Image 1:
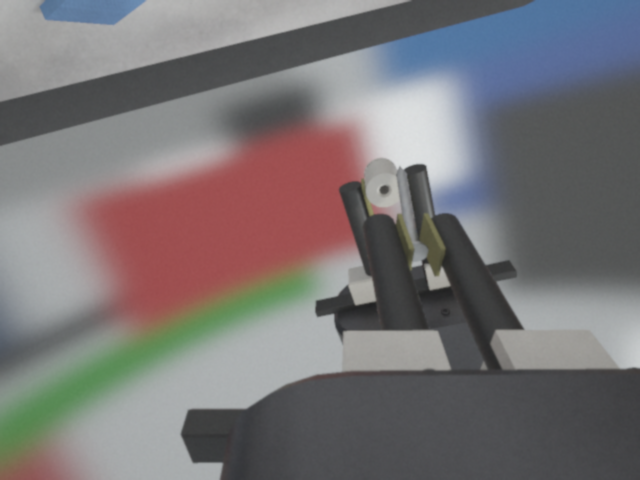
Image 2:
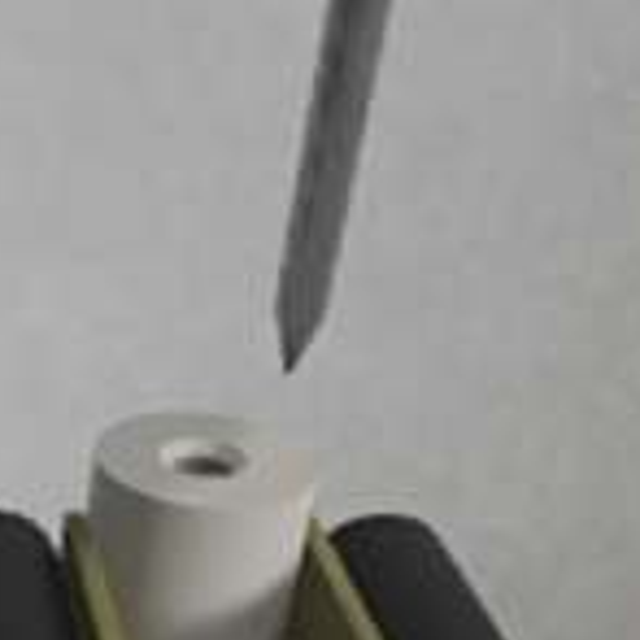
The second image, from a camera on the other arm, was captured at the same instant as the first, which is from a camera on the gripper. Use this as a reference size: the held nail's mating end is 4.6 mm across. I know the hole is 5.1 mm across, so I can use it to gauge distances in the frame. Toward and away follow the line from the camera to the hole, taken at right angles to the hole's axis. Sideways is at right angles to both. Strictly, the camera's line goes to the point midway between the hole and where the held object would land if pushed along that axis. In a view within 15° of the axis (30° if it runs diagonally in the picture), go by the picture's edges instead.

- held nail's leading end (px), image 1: (399, 166)
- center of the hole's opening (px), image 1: (384, 190)
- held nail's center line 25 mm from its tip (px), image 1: (405, 199)
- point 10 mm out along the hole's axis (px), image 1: (386, 199)
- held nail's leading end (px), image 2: (288, 372)
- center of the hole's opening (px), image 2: (204, 457)
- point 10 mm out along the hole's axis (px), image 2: (222, 345)
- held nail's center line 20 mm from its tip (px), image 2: (326, 173)
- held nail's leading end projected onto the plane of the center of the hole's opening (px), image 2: (282, 401)
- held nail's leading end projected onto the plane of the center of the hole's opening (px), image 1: (398, 164)
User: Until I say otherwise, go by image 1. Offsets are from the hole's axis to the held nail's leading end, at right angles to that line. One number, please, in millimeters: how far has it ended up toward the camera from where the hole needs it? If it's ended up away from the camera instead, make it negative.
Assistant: +11.0 mm
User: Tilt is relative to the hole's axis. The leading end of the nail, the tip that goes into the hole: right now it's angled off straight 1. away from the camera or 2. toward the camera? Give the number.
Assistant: 2
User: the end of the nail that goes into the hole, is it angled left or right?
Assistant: right
